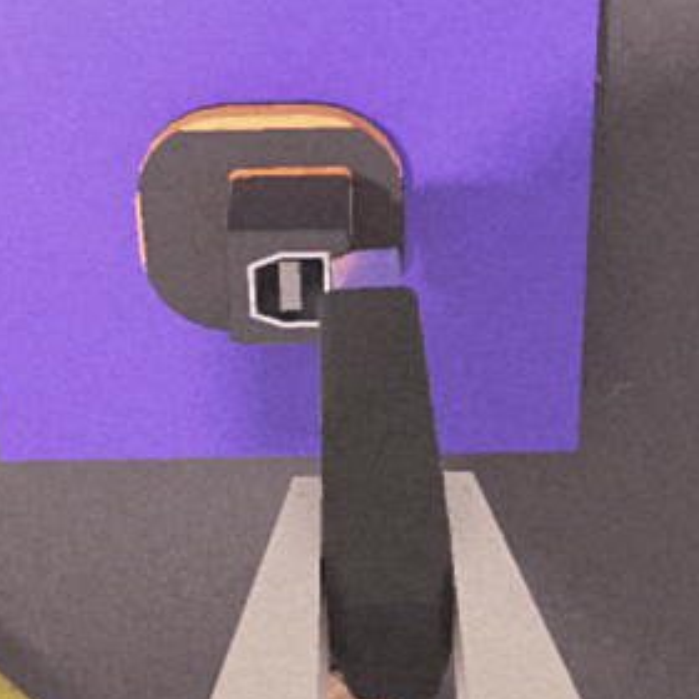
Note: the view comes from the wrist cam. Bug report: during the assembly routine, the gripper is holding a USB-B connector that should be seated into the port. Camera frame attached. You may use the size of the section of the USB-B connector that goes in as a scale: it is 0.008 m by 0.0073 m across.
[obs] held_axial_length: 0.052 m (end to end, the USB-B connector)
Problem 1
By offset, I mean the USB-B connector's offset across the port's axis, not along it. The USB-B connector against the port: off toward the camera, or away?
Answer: toward the camera
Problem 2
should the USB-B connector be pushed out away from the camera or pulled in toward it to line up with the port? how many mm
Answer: pushed out away from the camera, 2.5 mm
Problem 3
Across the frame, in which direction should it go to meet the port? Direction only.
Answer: left
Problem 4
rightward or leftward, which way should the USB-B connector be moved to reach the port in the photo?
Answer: leftward
